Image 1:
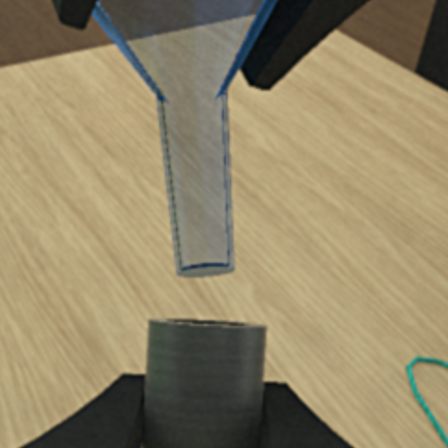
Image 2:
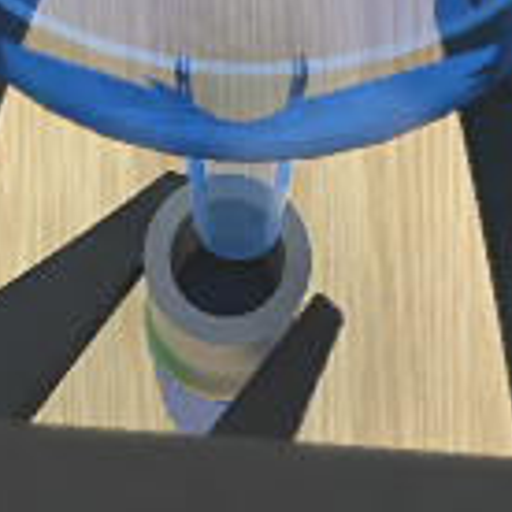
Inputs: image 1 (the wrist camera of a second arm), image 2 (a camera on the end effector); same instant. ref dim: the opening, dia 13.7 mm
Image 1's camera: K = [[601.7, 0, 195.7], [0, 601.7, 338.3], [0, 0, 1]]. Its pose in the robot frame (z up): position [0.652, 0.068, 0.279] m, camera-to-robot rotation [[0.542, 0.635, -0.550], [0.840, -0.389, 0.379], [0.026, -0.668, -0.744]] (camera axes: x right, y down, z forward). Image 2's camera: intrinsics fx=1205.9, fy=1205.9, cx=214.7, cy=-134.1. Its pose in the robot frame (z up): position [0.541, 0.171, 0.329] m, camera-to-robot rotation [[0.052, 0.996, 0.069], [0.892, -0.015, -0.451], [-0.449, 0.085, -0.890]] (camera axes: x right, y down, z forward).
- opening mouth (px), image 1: (207, 322)
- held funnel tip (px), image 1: (205, 272)
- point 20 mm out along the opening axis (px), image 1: (214, 199)
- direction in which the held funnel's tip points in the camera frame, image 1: [0.08, 1.00, -0.06]
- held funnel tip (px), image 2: (237, 217)
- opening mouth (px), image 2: (227, 256)
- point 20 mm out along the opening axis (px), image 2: (230, 213)
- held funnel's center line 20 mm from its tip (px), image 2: (240, 130)
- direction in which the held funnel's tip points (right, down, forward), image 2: [0.00, 0.66, 0.75]
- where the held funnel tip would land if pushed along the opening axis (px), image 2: (236, 235)
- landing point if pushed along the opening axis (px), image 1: (202, 321)
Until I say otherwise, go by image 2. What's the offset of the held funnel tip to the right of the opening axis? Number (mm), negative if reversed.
+1.1
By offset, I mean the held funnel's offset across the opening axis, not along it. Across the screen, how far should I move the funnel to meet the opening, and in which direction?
1.1 mm to the left
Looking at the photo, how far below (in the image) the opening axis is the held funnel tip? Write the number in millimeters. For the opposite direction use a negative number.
-2.5
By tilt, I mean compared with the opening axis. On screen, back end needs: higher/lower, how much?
Lower, 11°
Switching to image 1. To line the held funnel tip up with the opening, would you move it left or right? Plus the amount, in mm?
right, 0.8 mm
